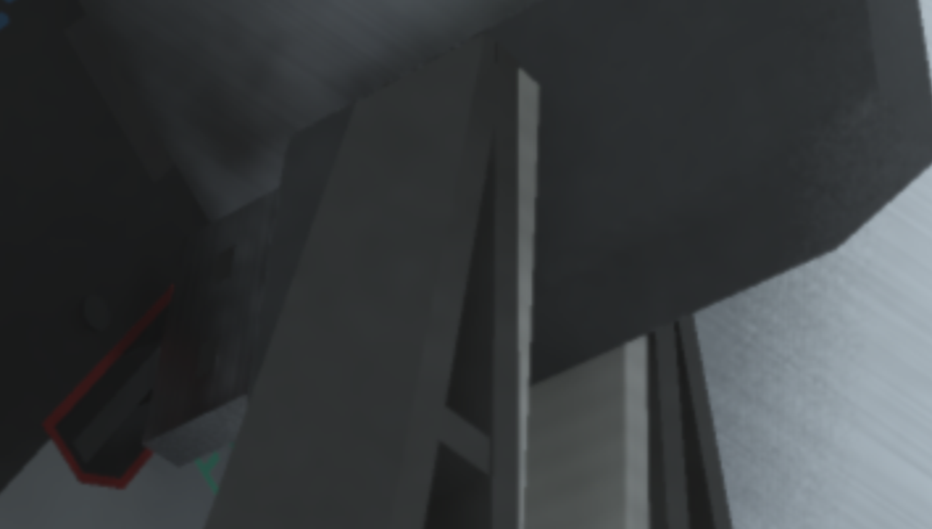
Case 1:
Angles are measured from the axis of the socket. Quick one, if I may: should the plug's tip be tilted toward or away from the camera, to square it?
Toward

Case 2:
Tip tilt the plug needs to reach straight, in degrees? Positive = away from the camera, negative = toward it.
-3.2°

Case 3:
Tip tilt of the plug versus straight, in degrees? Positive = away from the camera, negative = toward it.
+3.2°

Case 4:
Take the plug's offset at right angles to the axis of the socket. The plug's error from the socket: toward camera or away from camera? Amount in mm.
Away from camera, 2.6 mm.

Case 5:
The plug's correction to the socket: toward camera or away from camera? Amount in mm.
Toward camera, 2.6 mm.

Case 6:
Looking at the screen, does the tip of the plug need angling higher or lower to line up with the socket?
Higher

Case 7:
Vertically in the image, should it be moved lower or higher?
Lower

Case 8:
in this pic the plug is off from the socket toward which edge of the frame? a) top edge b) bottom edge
a

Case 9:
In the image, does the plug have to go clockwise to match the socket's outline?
Yes.

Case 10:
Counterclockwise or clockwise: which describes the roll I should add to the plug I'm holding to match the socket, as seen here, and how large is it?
Clockwise, 26.6°.
